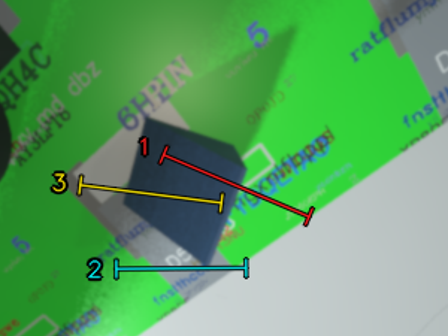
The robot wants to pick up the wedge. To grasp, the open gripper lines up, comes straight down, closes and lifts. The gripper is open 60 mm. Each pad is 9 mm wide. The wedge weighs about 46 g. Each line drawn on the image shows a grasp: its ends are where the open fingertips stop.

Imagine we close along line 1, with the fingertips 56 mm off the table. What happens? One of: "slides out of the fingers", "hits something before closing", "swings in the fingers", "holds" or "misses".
misses
